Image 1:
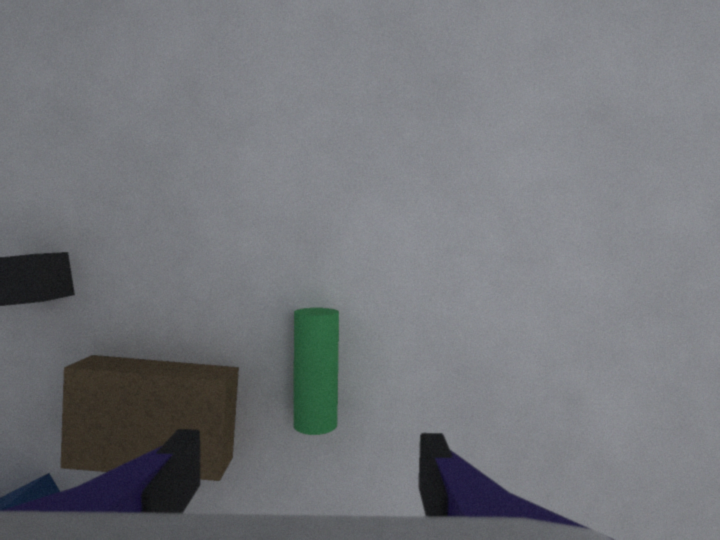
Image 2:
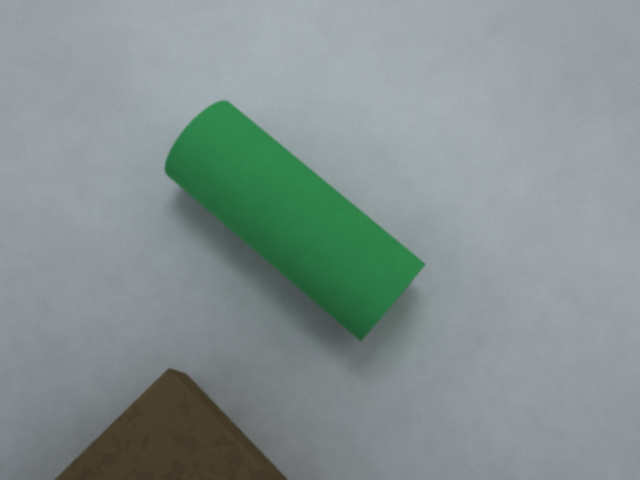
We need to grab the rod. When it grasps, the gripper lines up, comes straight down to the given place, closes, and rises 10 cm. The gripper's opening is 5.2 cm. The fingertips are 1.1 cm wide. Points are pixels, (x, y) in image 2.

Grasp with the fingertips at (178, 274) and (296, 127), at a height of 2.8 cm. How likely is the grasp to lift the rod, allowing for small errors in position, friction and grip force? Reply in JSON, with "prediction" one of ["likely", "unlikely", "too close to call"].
{"prediction": "unlikely"}
